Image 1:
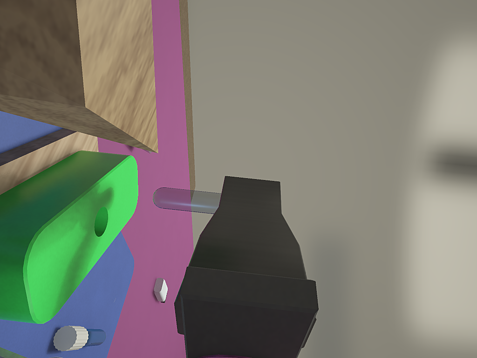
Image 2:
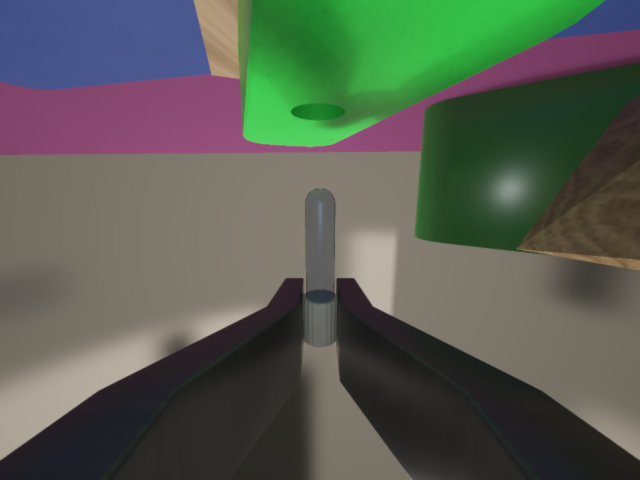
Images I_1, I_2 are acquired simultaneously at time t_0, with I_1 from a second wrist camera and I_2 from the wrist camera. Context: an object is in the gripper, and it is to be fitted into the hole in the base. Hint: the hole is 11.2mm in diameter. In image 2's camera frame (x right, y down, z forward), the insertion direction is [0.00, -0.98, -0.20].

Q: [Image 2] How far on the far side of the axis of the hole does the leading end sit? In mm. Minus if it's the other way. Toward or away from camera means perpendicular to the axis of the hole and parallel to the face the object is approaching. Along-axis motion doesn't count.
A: 15.6

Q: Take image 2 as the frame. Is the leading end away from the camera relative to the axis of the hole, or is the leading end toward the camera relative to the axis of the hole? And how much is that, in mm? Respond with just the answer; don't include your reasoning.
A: 15.6 mm away

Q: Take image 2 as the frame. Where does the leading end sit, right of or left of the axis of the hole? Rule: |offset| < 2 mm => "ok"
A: ok

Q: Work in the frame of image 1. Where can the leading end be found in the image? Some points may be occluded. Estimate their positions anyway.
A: [153, 196]

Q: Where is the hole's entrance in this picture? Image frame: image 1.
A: [101, 221]

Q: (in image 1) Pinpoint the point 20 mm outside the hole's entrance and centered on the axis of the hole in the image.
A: [154, 227]

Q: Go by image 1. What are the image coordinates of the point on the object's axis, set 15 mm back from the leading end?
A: [189, 200]

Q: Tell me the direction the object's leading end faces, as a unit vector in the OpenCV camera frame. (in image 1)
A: [-0.99, -0.10, 0.02]

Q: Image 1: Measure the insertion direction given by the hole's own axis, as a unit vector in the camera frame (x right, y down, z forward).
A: [-0.99, -0.10, 0.02]

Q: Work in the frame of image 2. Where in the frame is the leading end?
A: [320, 188]

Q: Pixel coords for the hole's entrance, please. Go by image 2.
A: [317, 112]

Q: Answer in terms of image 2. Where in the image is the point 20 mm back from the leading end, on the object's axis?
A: [320, 256]

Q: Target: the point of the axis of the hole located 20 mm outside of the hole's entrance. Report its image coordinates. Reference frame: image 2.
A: [318, 210]

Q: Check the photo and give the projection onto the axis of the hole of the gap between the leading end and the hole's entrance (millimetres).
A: 15.2

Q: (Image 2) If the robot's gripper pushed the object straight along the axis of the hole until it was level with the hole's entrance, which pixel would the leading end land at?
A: [320, 130]

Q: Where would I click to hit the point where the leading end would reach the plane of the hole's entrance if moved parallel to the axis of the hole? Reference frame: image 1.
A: [116, 192]
